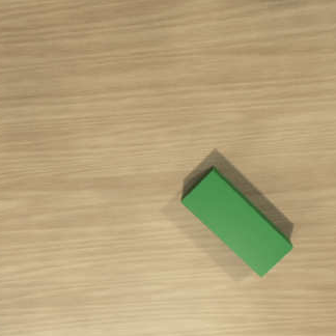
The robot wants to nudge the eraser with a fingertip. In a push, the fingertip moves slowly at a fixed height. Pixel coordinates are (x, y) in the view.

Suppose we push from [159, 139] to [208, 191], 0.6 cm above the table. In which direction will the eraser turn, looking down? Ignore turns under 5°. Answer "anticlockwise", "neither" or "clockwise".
neither
